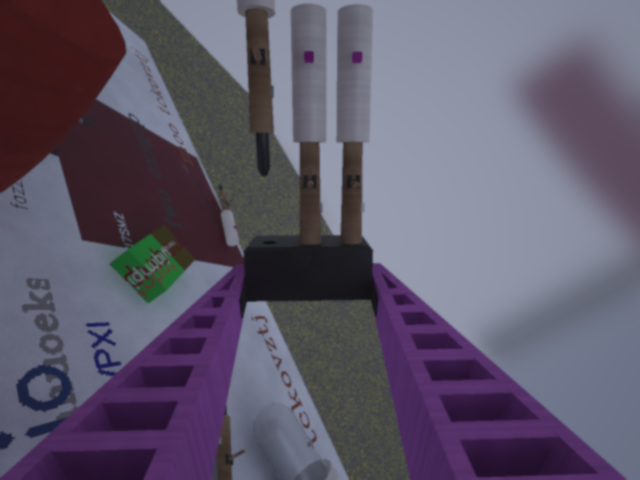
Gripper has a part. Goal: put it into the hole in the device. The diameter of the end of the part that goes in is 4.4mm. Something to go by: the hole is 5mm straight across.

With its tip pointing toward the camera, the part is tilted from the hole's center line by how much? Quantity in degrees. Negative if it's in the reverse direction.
-1

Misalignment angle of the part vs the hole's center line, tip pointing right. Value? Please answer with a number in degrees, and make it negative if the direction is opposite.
1

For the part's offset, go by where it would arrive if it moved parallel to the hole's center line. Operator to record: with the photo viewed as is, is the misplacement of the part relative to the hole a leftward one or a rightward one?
Leftward

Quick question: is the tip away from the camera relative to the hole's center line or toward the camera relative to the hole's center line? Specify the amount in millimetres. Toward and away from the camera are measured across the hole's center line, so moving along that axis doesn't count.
2.2 mm toward

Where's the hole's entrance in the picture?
(269, 242)

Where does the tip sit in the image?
(264, 176)

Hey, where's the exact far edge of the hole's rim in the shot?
(269, 241)

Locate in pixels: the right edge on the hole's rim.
(276, 242)

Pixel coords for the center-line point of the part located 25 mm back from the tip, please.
(260, 95)

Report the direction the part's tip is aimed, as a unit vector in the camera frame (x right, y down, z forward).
[0.01, 0.97, 0.25]

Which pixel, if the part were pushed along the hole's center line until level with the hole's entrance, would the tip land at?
(266, 244)
